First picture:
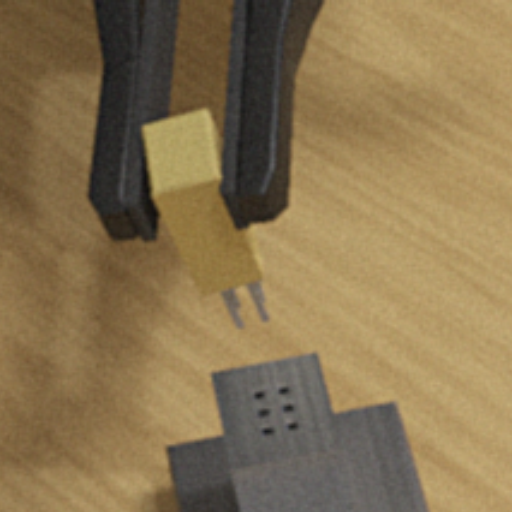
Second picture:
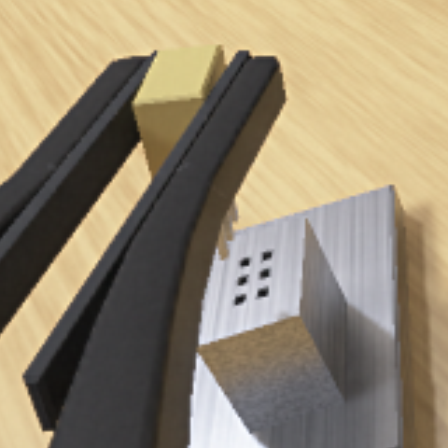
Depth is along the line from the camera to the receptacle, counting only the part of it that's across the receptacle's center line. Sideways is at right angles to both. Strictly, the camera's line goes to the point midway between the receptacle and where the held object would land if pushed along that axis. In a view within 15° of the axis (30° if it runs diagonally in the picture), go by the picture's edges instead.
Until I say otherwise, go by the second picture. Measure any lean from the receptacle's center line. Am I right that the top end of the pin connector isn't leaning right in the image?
No
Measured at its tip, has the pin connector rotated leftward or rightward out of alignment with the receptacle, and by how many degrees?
Leftward, 11°
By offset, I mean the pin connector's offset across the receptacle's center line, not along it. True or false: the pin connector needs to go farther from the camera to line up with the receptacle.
True
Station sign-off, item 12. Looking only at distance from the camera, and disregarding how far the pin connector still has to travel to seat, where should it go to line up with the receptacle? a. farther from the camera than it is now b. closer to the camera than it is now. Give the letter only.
a
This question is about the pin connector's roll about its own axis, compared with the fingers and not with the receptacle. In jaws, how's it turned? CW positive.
-11°
